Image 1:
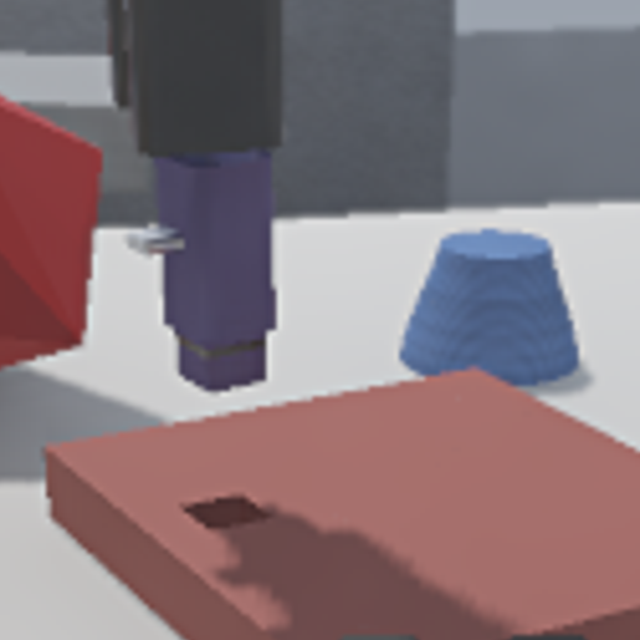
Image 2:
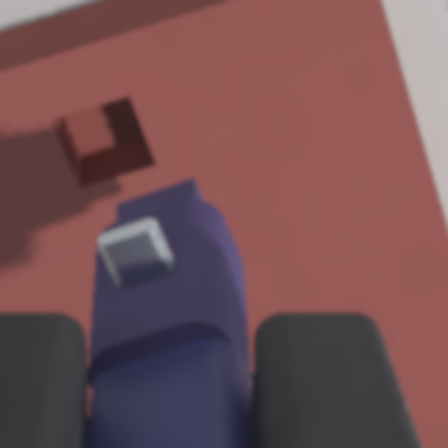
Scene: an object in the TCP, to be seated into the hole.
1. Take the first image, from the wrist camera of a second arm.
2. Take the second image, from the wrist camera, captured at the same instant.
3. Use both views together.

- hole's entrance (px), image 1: [226, 512]
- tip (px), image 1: [222, 379]
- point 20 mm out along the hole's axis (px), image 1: [223, 340]
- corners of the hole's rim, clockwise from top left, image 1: [178, 506], [241, 493], [274, 517], [210, 531]
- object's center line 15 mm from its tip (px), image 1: [216, 247]
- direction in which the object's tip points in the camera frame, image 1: [0.02, 0.86, 0.50]
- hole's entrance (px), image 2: [103, 142]
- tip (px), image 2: [170, 222]
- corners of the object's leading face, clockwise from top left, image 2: [116, 201], [194, 175], [222, 242], [146, 267]
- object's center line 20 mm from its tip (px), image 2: [170, 348]
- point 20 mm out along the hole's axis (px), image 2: [99, 255]
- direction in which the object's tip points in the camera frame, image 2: [0.00, -0.50, 0.87]
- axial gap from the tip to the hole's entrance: 14 mm
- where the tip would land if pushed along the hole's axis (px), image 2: [168, 148]
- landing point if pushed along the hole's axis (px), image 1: [223, 491]
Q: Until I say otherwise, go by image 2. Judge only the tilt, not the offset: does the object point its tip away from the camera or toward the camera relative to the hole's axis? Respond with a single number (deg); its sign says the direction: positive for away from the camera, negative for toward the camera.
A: 2
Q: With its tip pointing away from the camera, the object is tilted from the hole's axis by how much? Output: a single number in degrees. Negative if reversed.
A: 2
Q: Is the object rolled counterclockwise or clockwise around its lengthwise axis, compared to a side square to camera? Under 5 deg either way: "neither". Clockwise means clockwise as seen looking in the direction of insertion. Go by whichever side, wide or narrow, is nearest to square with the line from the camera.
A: counterclockwise
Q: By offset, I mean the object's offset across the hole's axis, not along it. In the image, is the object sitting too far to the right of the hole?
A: Yes
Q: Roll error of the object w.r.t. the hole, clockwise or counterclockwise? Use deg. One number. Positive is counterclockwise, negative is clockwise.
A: 3
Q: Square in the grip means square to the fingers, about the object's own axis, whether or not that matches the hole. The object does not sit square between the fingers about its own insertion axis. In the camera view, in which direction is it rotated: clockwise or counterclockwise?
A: Counterclockwise
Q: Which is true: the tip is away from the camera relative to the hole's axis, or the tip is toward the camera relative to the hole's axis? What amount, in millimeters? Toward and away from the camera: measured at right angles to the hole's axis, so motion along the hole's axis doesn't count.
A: away, 1 mm
